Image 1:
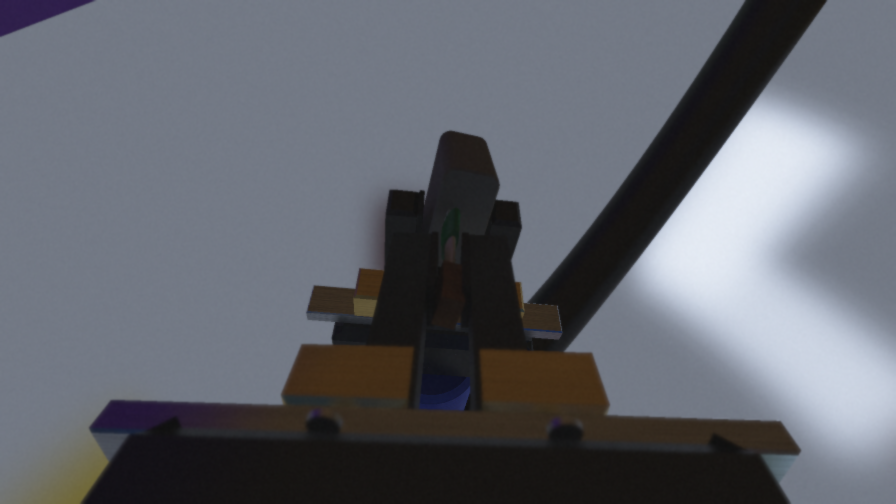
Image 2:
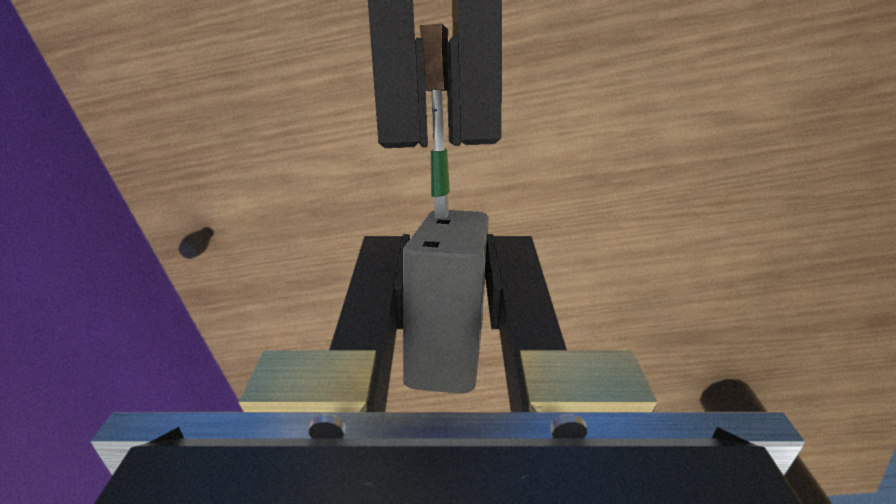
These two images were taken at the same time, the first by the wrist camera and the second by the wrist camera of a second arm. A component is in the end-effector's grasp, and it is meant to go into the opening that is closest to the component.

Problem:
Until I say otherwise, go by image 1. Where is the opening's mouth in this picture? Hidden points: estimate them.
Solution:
[452, 216]
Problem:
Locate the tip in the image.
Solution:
[450, 215]
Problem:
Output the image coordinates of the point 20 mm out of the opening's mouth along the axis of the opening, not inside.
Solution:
[455, 253]
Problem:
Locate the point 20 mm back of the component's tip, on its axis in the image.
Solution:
[449, 251]
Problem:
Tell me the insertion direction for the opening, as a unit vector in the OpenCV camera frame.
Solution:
[-0.04, -0.55, 0.84]
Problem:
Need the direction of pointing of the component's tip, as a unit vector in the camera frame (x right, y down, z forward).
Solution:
[0.02, -0.53, 0.85]
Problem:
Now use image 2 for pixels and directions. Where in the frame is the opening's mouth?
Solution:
[443, 221]
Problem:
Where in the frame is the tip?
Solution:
[441, 217]
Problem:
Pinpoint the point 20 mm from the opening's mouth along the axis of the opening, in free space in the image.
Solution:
[445, 143]
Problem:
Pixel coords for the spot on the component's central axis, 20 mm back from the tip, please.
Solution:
[438, 138]
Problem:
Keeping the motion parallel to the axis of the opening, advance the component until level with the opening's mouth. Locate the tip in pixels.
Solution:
[441, 220]
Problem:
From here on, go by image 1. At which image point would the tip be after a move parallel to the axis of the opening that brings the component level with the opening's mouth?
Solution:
[450, 213]
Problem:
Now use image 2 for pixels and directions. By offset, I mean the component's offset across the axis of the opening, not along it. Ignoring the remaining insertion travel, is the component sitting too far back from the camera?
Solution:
Yes.
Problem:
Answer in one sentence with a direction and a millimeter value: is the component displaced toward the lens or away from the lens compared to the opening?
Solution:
It is displaced 0.9 mm away from the lens.
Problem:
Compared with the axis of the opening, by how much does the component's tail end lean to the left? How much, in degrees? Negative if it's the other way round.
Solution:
3.6
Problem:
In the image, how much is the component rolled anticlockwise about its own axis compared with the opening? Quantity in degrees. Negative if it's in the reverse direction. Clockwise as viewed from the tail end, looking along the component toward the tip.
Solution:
-3.8
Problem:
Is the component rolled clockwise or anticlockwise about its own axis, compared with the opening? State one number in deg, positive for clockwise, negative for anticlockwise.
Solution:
3.8
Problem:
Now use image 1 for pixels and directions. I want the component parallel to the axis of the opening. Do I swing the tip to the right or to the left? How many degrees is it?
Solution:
3.4 deg left
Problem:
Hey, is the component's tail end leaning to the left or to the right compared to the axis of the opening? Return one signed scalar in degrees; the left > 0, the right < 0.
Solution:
3.4
